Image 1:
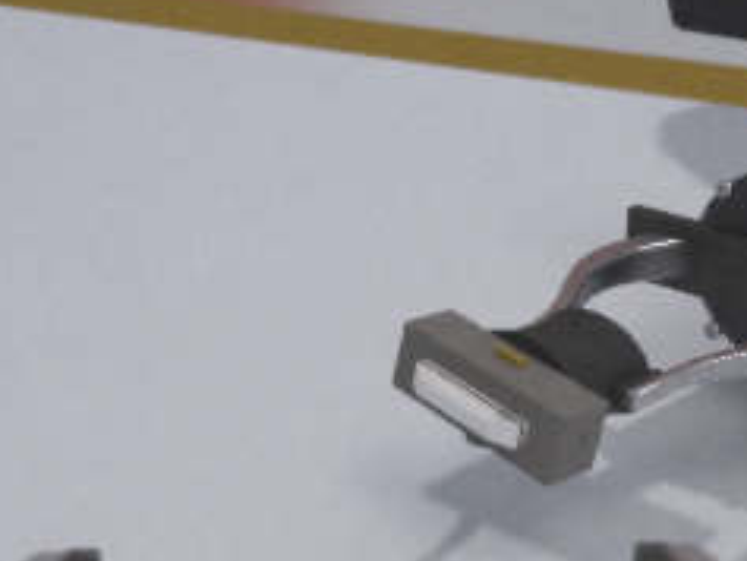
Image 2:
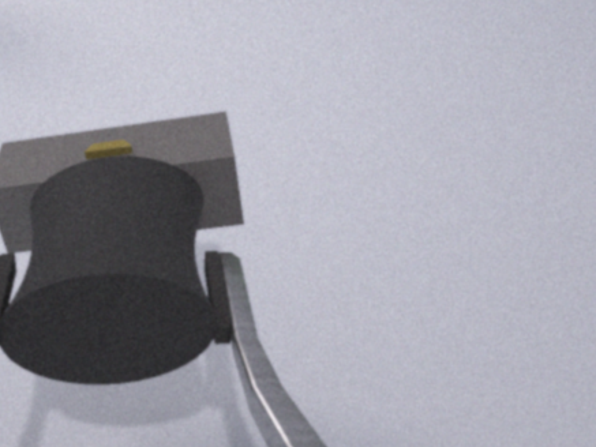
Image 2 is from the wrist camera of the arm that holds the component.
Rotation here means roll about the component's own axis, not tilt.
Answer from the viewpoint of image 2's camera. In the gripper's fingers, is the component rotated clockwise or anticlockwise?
anticlockwise
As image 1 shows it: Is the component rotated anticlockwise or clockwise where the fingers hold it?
clockwise
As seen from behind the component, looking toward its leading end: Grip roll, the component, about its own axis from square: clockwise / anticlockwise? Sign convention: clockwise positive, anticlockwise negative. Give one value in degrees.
-9.8
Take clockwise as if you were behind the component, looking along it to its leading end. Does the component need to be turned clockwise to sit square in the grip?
yes
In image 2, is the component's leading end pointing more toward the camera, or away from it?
away
